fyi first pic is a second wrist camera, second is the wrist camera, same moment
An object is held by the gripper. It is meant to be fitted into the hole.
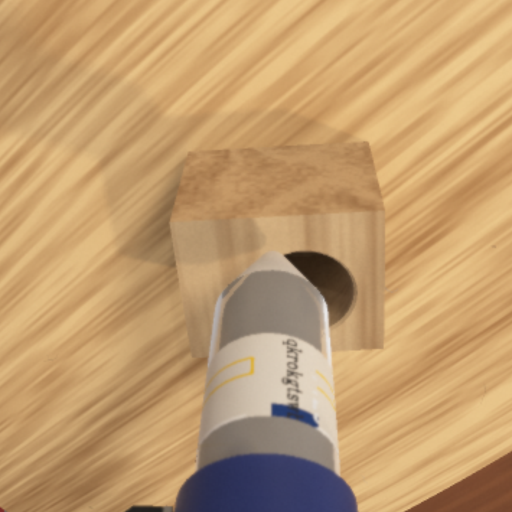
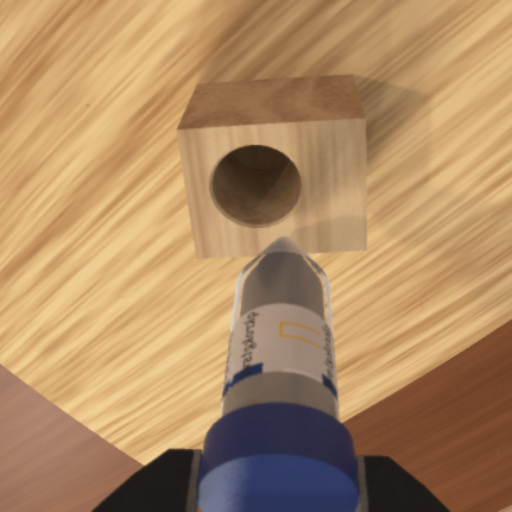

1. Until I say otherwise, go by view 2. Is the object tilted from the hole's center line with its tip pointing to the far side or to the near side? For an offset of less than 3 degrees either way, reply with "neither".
neither
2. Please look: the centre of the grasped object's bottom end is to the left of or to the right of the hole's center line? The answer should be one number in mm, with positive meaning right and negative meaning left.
9
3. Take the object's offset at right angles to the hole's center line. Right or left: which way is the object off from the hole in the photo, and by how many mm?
Right, 9 mm
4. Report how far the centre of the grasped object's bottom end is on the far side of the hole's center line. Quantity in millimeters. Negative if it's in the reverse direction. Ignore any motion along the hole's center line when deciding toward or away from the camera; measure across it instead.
15
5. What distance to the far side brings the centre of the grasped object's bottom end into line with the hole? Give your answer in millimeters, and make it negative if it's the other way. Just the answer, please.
-15
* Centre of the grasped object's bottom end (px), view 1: x=272, y=261
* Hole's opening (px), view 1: x=304, y=295
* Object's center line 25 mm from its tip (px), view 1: x=271, y=322
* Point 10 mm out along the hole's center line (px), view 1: x=304, y=317
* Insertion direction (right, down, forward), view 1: [0.01, -0.47, 0.89]
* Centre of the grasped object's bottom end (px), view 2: x=284, y=245
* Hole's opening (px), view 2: x=256, y=187
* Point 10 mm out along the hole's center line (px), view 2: x=254, y=203
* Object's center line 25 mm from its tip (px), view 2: x=282, y=295
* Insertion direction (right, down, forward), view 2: [0.01, -0.47, 0.89]
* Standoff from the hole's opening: 8 mm
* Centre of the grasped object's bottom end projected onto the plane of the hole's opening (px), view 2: x=284, y=232
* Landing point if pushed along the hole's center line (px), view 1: x=272, y=245
